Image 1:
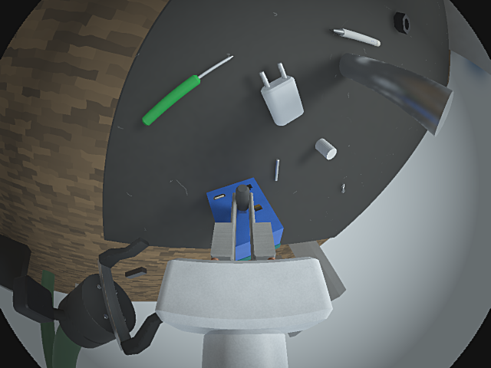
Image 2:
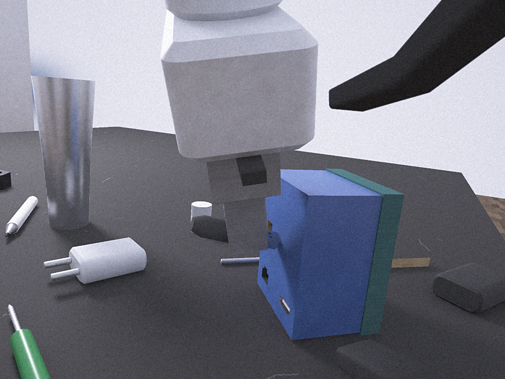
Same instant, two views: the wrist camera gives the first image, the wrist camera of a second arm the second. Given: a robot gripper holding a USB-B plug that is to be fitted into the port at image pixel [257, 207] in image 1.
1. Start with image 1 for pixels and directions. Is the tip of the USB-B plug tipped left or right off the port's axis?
left
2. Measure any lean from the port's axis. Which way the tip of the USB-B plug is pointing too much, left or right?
It points too much to the left.
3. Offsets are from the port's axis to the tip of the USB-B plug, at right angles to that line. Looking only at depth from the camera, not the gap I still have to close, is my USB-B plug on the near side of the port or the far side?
It's on the near side.
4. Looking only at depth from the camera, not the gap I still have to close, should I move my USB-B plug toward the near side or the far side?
Toward the far side.
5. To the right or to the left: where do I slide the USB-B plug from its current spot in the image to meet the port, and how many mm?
To the right, 16.7 mm
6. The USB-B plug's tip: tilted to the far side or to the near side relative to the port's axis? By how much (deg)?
far side, 13.2°
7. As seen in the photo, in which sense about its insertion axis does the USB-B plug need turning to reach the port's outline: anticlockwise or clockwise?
anticlockwise
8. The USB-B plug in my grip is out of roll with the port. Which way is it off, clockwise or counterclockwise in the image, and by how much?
Clockwise, by 20.7°.
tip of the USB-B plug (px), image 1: x=242, y=210
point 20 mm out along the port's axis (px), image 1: x=257, y=196
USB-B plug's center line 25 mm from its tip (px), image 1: x=242, y=201
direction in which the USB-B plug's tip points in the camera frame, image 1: [-0.01, 0.50, 0.87]
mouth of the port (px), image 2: x=269, y=227
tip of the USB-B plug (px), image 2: x=276, y=241
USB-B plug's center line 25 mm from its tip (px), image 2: x=236, y=233
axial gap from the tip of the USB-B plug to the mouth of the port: 0.12 cm
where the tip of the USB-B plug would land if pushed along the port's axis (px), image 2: x=278, y=241
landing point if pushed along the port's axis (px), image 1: x=242, y=211
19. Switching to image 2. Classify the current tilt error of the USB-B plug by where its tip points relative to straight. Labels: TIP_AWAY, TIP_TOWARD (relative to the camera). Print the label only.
TIP_AWAY
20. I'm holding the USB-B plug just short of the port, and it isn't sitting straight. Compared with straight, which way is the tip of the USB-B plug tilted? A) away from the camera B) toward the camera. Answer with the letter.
A
